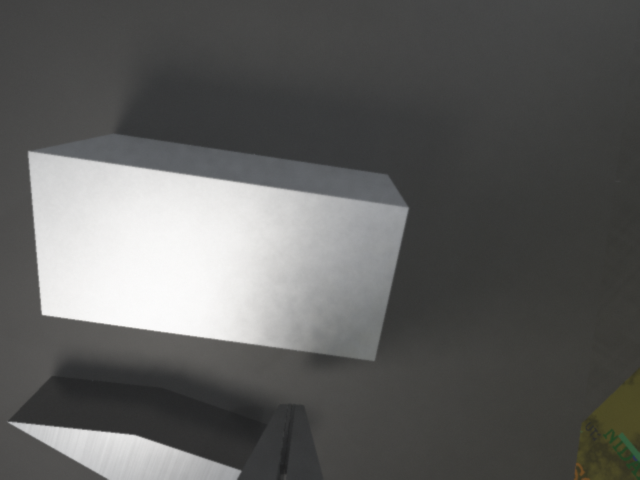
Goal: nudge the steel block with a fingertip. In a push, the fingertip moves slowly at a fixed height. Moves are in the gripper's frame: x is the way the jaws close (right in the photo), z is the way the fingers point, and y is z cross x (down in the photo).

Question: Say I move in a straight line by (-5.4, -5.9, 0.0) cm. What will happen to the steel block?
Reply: It slides, and turns clockwise by about 20° (seen from above).

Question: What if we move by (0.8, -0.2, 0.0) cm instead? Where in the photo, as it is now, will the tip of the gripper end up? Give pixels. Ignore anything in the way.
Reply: (314, 405)
